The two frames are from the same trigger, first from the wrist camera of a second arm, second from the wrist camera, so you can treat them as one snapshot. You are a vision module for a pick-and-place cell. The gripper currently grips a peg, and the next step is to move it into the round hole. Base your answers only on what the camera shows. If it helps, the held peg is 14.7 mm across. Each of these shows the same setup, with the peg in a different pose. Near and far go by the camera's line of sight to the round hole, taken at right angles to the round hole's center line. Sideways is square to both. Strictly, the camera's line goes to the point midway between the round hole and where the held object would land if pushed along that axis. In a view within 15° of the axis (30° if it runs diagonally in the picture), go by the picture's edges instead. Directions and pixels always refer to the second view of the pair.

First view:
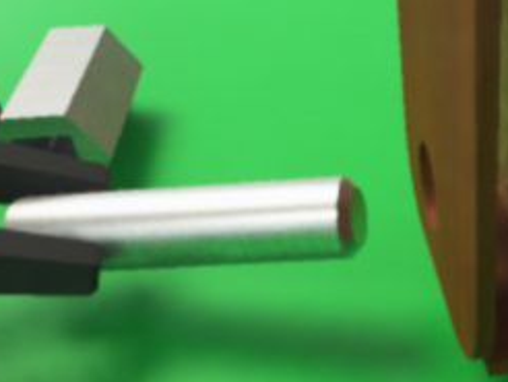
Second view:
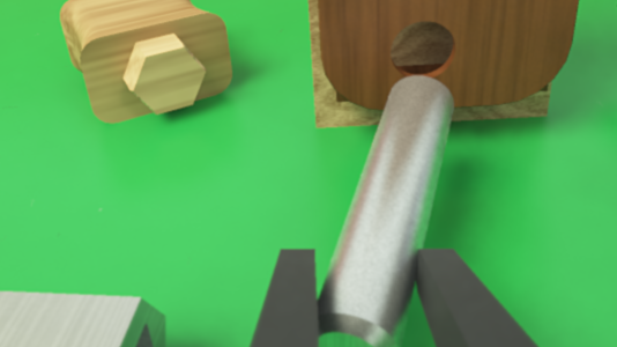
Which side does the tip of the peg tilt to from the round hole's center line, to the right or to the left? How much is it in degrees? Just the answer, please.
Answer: Right, 20°
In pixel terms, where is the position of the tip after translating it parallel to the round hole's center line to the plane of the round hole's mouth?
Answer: [414, 72]
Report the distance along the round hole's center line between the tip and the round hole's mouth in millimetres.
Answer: 12.2 mm

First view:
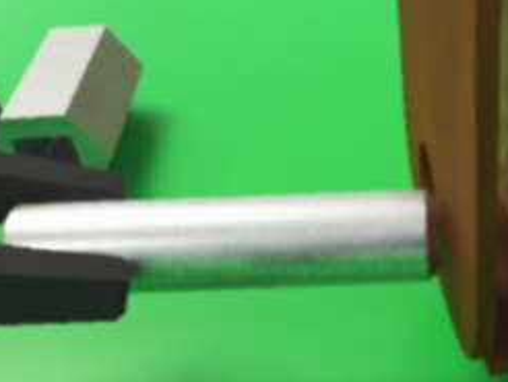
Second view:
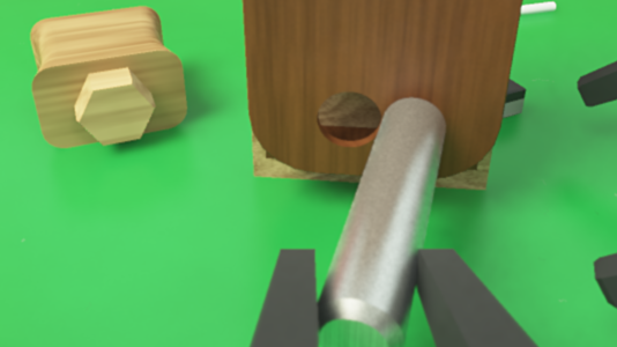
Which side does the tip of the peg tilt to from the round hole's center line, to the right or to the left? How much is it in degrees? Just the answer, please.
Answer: Right, 10°
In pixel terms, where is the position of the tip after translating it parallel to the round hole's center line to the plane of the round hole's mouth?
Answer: [414, 118]
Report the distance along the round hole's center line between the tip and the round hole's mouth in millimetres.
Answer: 1.1 mm

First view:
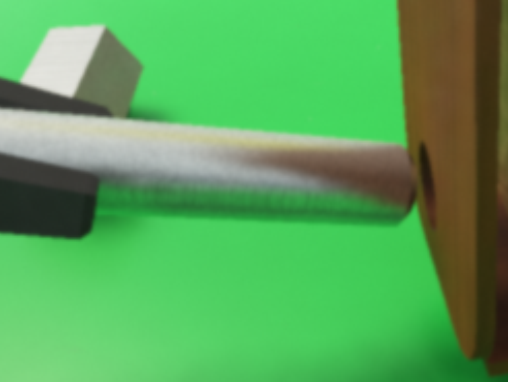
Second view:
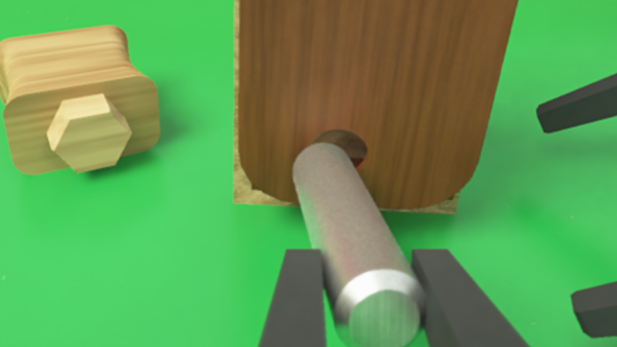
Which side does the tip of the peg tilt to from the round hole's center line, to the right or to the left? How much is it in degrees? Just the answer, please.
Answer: Left, 8°
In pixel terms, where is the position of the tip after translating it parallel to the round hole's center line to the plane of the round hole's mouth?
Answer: [321, 161]
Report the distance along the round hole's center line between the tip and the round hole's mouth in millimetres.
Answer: 3.2 mm

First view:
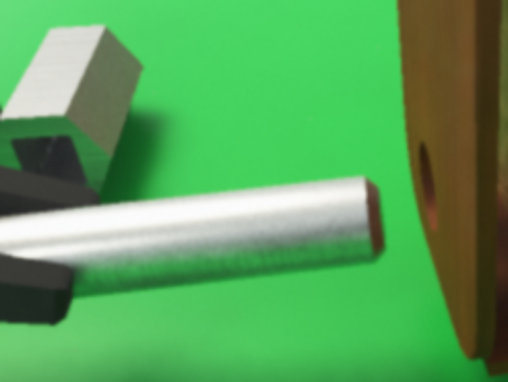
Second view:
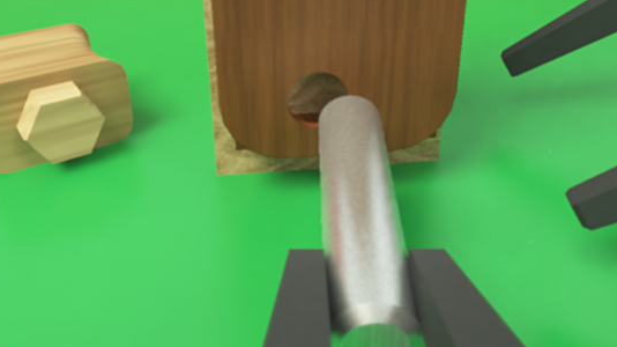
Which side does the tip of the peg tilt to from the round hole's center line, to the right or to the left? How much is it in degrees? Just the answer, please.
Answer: Right, 7°
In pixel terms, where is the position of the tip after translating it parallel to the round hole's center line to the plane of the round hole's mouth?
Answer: [342, 101]
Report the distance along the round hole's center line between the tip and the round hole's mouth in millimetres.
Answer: 8.9 mm

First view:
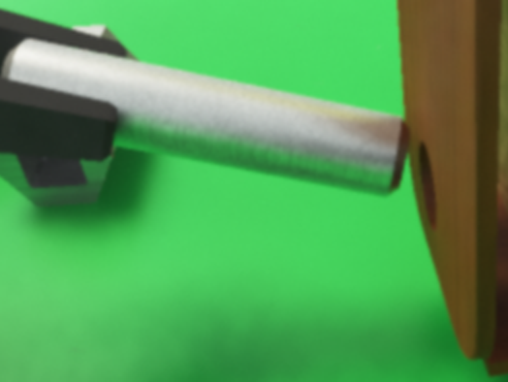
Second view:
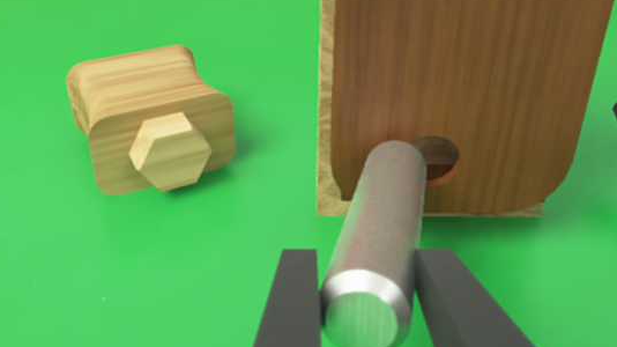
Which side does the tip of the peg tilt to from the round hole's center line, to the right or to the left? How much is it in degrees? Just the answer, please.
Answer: Right, 8°
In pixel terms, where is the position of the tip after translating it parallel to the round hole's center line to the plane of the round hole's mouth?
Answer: [395, 160]
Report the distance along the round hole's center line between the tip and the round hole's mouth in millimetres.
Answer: 2.6 mm

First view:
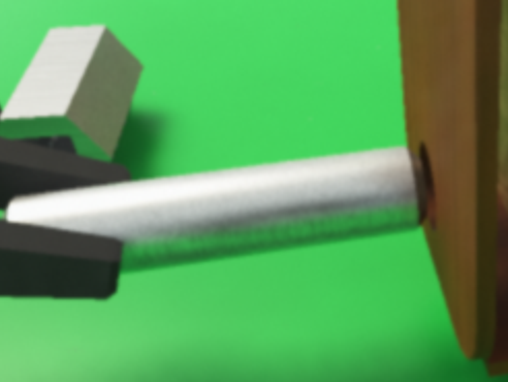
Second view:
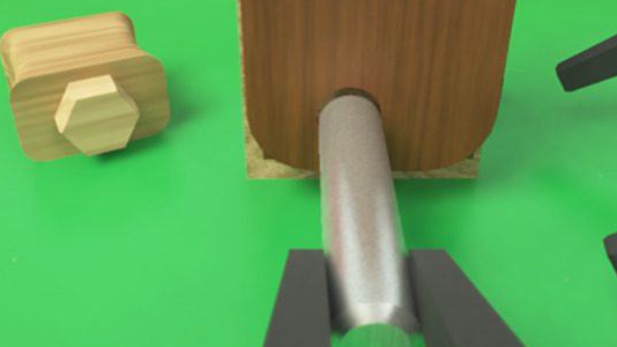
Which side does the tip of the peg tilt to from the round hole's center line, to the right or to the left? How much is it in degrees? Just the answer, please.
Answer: 0°
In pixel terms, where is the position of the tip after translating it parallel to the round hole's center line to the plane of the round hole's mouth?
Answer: [348, 115]
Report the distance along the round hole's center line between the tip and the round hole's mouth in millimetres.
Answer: 1.1 mm
